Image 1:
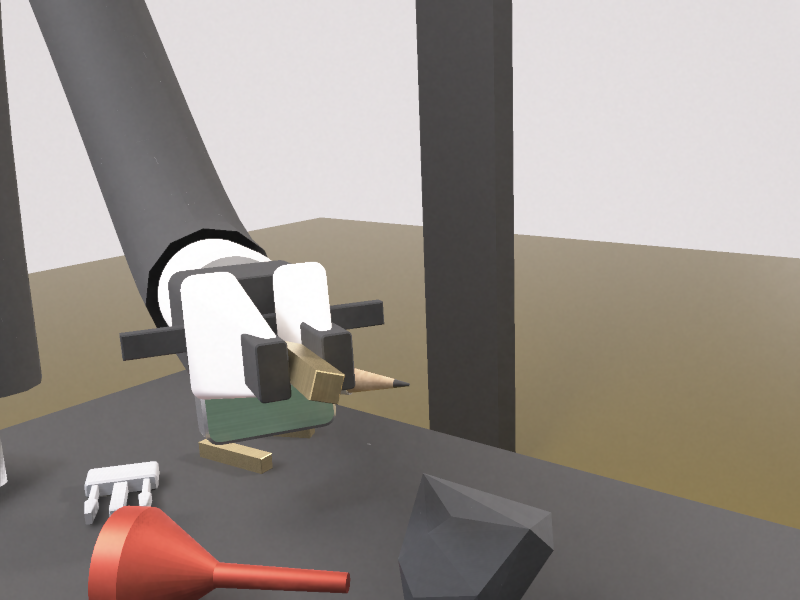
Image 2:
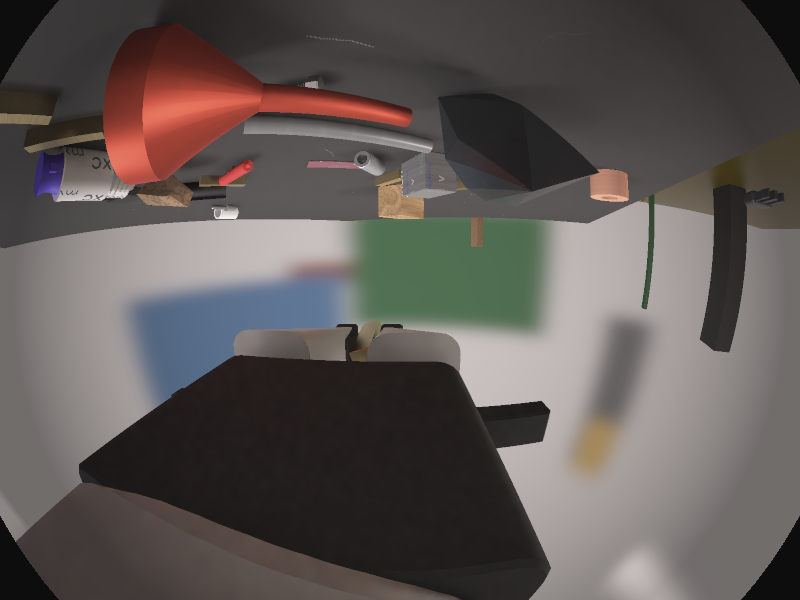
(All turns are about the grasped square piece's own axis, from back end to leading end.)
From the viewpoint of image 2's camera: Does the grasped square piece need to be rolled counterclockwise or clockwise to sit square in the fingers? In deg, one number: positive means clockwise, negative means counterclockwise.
18
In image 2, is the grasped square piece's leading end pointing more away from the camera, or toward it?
away
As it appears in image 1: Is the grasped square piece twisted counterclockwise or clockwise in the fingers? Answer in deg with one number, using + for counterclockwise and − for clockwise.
-18
